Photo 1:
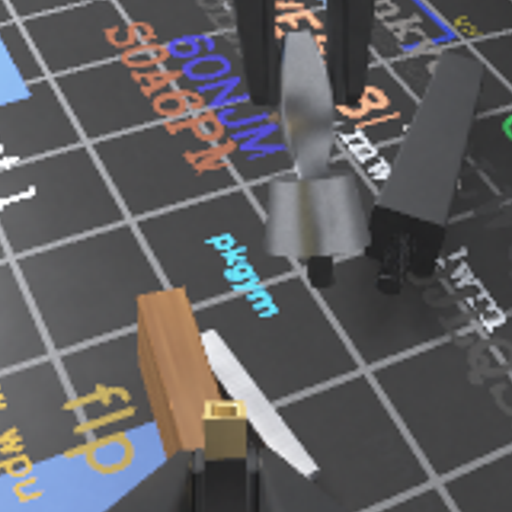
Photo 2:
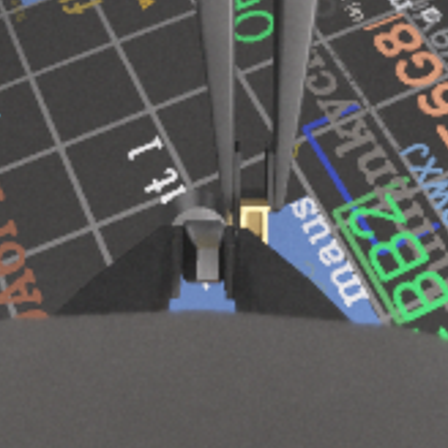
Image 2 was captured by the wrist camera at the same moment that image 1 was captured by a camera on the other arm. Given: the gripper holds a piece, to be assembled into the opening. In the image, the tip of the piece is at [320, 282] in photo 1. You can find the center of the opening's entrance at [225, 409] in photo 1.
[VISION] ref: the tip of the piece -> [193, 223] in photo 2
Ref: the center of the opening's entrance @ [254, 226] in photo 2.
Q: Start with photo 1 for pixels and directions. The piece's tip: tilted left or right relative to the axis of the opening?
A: right
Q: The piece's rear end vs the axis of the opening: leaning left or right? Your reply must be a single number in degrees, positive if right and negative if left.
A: -5
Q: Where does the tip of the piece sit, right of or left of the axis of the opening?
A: right
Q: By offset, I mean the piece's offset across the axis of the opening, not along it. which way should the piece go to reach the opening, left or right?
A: left
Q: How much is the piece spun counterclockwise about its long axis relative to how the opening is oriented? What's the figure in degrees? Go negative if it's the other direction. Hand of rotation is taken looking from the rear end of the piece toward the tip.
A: -1
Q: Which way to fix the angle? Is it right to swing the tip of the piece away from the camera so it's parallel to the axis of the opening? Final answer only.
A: no
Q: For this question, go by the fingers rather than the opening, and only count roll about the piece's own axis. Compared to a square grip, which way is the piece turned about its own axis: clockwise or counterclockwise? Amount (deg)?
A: 0°
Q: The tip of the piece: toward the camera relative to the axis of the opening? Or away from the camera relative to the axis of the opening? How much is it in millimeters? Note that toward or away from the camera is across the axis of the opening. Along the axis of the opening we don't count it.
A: toward, 7.5 mm
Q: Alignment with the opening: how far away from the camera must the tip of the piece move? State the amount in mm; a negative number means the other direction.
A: +7.5
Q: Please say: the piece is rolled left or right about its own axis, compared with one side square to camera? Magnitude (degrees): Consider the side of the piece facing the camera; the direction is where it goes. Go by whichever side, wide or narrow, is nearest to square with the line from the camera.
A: Hard to tell from this view: somewhere between 6° left and 25° right. A closer look or another angle would help.
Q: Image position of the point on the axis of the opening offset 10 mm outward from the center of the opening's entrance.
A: [224, 359]
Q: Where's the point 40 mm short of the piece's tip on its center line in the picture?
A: [300, 63]
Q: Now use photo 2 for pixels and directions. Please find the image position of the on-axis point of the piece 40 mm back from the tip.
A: [205, 258]
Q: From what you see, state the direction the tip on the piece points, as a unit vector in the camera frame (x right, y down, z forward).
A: [0.00, -0.08, 1.00]
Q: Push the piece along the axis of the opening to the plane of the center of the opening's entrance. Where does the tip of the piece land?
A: [194, 199]
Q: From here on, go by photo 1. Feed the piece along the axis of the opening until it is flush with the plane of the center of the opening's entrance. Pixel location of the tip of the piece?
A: [320, 419]
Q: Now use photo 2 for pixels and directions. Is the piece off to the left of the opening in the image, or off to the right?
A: It's off to the left.
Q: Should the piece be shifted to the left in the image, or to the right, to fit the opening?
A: It should be shifted to the right.
